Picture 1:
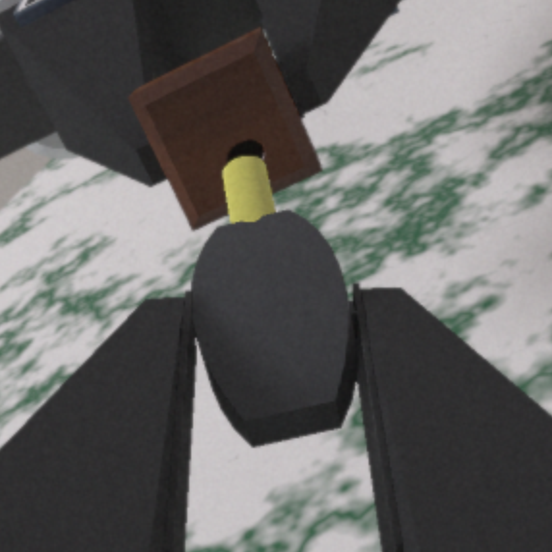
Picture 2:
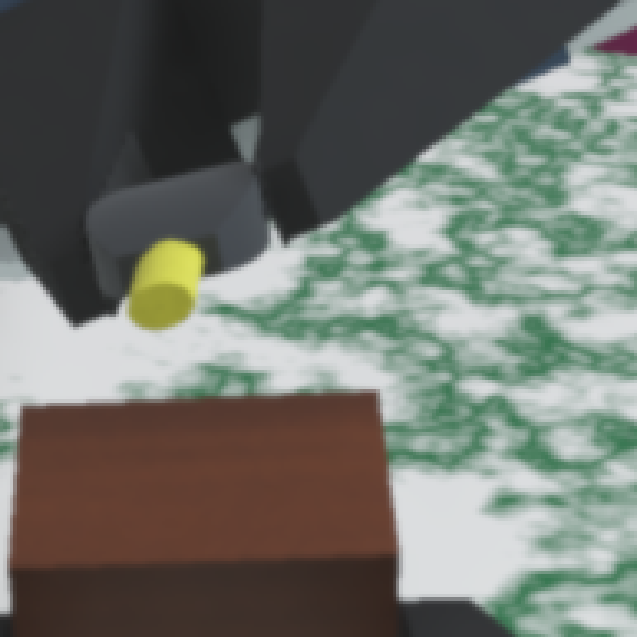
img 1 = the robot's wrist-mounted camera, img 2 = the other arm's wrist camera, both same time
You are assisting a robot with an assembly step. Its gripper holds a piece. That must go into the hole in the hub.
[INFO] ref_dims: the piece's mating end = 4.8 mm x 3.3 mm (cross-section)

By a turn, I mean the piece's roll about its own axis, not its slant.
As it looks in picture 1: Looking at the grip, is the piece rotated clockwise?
No
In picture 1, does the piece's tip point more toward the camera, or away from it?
Away
